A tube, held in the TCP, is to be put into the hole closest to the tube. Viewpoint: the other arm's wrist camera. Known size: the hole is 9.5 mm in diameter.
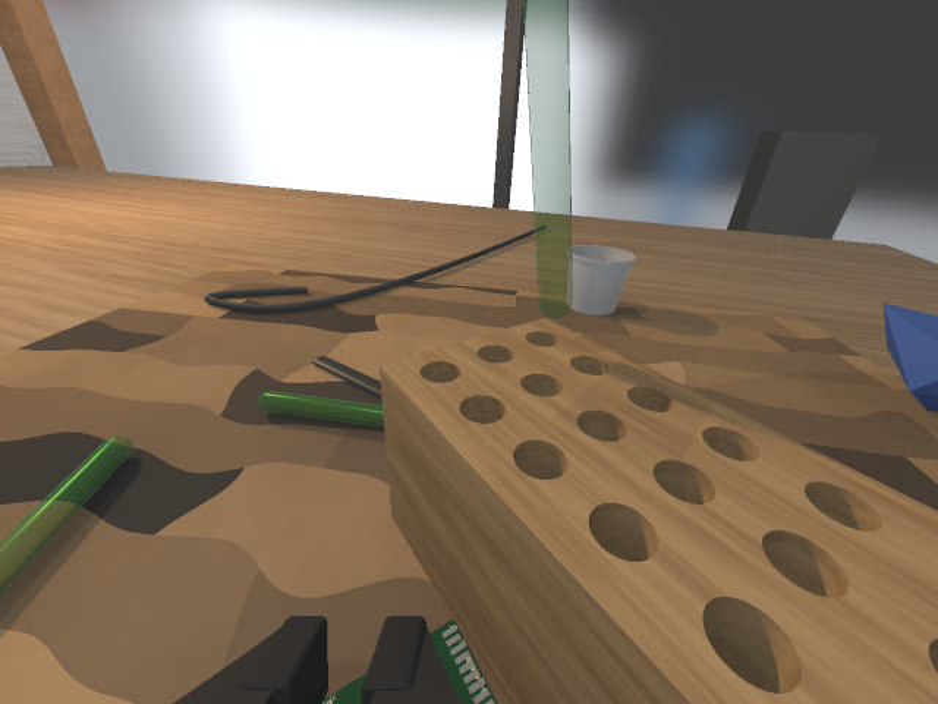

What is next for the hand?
Swing the tube's upper end 10 degrees to the right and 2 degrees toward the viewer, pivoting on its tip. Move the tube 2.8 mm to the left and 4.2 mm away from the viewer. Then guide it straight in.
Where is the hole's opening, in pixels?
[541, 338]
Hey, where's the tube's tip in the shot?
[556, 317]
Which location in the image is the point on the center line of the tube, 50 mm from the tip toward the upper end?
[548, 90]
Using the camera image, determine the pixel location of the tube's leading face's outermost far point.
[556, 314]
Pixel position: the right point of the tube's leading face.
[563, 316]
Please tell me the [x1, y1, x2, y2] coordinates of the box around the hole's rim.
[525, 331, 558, 346]
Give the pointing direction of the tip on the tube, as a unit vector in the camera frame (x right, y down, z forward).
[0.12, 0.90, 0.41]
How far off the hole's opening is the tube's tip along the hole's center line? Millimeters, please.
8.8 mm
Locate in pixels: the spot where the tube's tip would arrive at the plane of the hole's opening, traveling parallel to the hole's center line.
[551, 347]
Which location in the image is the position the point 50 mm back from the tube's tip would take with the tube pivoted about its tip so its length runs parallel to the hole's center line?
[594, 84]
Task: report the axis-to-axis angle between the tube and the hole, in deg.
11 degrees
